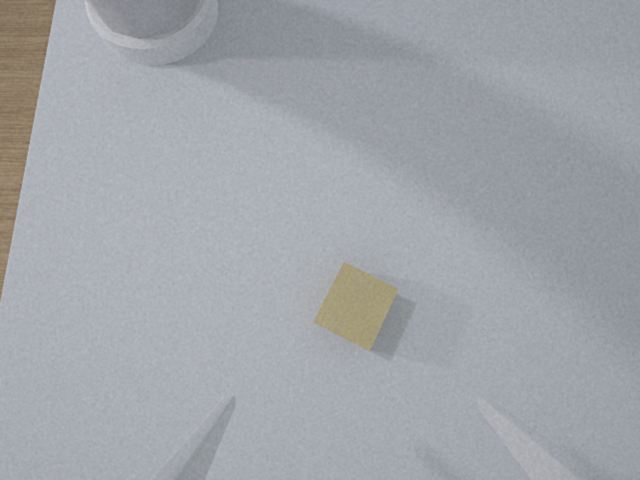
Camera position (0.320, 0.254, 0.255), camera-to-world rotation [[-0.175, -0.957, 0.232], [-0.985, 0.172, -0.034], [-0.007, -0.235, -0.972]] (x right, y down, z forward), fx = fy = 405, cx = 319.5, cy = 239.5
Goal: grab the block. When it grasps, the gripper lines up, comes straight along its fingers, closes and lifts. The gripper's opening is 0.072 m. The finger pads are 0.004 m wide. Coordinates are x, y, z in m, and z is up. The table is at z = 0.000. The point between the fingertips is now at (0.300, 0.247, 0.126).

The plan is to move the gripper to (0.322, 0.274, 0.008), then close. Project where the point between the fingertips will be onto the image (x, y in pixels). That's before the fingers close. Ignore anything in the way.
(287, 339)

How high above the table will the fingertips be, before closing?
0.008 m

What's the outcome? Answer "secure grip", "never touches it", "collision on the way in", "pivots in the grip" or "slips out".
collision on the way in
